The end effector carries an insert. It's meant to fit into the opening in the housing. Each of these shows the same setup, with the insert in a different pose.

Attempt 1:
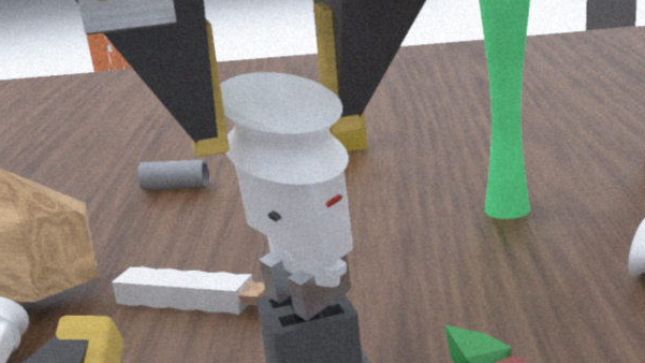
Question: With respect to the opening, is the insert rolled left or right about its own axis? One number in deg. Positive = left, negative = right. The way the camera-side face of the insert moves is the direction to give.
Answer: -26

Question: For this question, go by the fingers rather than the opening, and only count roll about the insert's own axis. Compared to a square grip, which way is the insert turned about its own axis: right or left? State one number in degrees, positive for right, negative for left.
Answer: 27

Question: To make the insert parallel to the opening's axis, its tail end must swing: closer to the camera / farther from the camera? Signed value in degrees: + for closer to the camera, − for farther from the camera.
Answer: -14

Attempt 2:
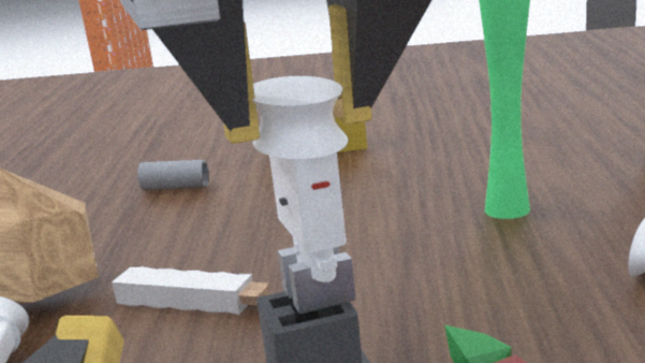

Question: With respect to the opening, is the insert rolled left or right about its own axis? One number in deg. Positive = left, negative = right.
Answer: -2

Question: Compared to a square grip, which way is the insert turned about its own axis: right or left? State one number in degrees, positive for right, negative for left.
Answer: 0

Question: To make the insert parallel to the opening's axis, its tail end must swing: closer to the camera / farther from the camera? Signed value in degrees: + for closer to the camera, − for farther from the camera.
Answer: 1

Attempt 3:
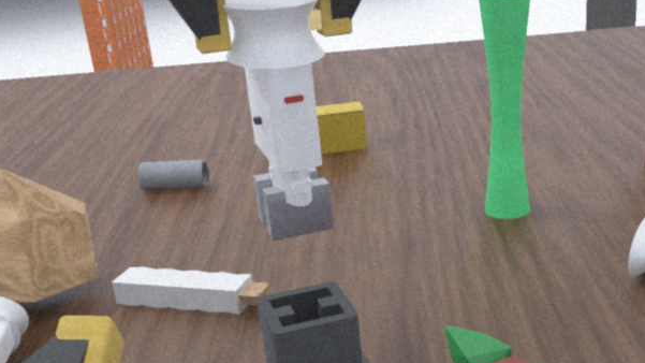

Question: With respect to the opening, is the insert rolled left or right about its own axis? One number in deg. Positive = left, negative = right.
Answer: 0

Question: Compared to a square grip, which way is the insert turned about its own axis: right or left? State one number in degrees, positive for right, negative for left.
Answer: 0

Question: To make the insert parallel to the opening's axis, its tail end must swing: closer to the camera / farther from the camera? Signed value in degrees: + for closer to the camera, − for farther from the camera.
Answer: 0

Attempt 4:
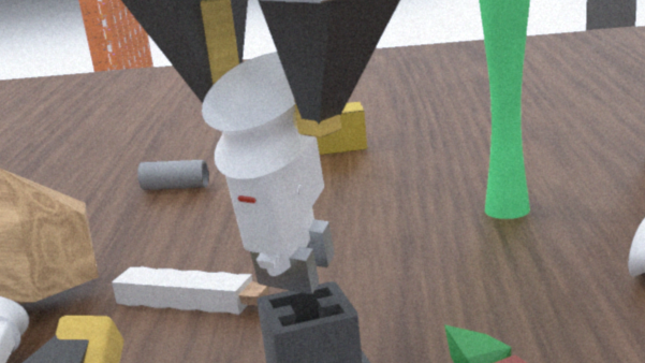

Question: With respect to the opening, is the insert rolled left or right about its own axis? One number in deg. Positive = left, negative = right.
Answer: 40

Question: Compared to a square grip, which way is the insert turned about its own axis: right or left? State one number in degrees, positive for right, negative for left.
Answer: 17

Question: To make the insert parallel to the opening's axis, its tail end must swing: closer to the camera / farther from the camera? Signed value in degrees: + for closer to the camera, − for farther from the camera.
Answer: -17

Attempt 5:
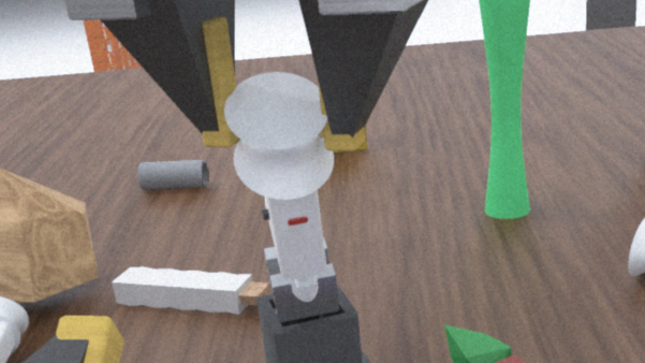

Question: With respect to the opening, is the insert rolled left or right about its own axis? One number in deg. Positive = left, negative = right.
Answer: 7

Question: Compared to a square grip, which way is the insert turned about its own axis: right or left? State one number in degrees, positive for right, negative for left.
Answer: 31

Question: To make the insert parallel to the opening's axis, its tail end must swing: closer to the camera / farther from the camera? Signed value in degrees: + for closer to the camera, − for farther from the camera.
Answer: -15

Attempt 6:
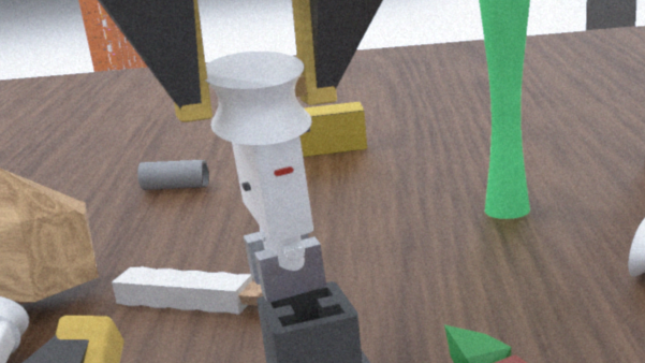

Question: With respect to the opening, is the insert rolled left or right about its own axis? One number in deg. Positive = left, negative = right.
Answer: -3

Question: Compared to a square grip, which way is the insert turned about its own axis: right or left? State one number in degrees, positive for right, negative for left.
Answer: 0

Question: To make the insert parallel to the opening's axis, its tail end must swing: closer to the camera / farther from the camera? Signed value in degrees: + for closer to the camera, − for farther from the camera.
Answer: -3

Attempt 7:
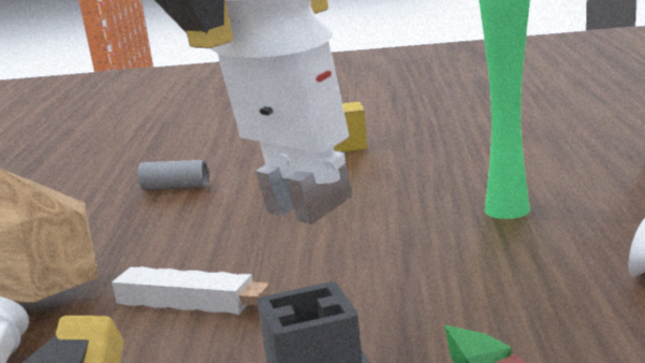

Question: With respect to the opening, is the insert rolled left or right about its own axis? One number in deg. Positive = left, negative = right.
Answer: -30

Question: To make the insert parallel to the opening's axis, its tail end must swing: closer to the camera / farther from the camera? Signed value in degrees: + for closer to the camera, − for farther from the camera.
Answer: -6

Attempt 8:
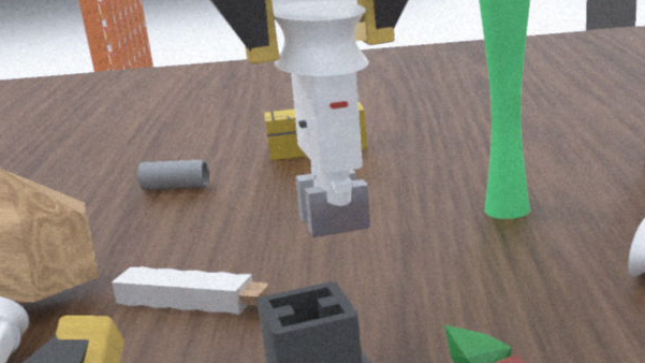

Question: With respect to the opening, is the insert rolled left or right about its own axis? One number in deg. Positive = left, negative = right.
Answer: 2

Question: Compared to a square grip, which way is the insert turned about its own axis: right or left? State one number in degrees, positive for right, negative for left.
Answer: 0

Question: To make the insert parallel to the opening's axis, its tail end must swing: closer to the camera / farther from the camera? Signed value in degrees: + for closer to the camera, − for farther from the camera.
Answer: 1
